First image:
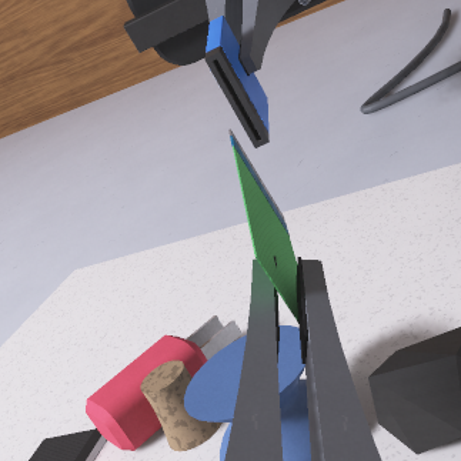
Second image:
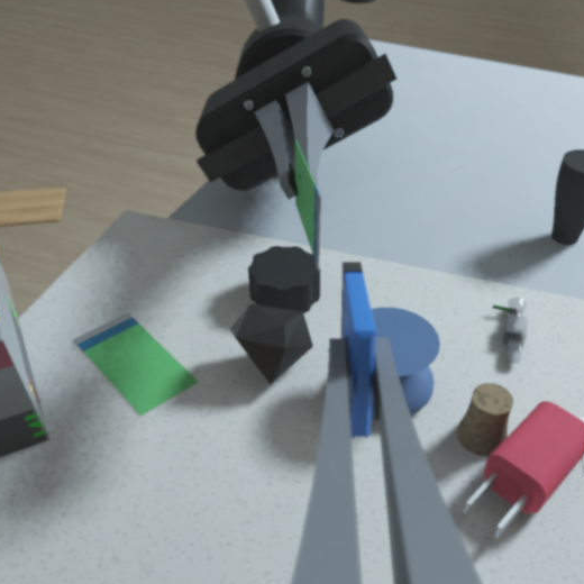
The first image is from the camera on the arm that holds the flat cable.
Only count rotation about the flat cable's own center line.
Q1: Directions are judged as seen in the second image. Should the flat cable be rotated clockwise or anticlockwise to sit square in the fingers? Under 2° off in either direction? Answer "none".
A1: anticlockwise
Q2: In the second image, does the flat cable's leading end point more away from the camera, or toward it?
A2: toward
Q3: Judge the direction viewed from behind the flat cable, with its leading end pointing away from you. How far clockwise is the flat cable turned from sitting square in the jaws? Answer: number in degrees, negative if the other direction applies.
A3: -30
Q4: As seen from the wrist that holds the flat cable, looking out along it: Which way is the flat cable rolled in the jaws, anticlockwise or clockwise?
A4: anticlockwise
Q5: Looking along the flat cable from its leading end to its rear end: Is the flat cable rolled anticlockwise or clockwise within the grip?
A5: clockwise
